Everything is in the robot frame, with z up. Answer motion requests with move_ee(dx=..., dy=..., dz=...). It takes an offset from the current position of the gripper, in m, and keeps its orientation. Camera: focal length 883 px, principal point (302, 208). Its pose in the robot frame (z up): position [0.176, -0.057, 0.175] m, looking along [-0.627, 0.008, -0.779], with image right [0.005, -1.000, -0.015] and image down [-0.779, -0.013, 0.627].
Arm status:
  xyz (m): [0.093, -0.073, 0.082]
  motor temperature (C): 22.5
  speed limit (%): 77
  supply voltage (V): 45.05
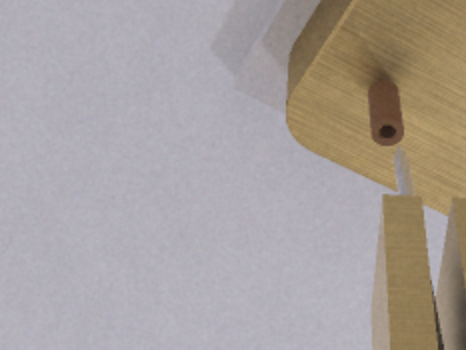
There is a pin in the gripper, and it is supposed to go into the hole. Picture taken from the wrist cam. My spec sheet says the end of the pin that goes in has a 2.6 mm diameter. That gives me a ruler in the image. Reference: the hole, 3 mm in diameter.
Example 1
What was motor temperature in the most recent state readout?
22.5 C
